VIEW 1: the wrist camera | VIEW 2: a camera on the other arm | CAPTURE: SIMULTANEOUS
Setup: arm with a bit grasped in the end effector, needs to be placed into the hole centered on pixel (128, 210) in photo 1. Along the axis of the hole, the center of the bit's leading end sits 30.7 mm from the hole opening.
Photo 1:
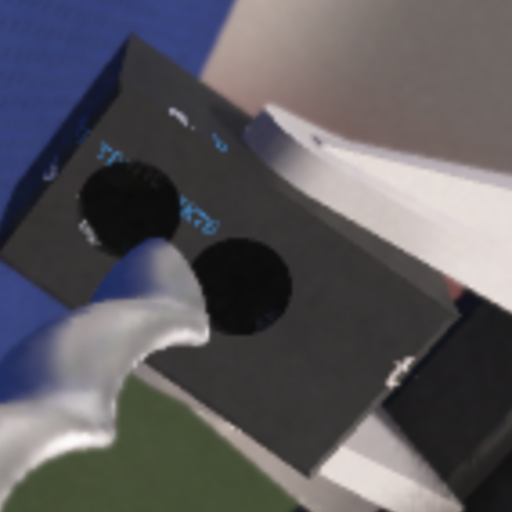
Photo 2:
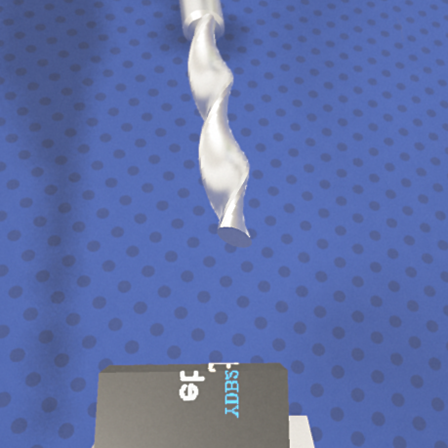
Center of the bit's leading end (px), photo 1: x=174, y=290
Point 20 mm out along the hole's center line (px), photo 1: x=121, y=255
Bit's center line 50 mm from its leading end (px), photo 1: x=10, y=442
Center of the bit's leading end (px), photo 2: x=235, y=237
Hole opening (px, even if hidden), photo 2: x=222, y=369
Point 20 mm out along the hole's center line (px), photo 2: x=223, y=285
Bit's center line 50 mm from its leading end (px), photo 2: x=212, y=87
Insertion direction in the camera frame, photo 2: [0.01, 0.97, -0.24]
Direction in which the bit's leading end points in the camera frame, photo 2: [0.15, 0.88, -0.45]
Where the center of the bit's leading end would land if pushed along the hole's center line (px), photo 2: x=235, y=368
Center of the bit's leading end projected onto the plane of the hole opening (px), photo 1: x=179, y=216
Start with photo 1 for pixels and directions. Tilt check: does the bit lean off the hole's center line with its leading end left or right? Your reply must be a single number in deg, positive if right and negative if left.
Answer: +15
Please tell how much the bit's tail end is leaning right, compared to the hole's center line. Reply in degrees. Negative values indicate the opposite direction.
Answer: -15
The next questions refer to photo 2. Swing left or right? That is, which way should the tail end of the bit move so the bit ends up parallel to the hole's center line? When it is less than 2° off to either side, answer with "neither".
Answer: Right
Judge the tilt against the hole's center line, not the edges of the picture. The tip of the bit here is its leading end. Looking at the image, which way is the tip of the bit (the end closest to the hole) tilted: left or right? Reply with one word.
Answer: right
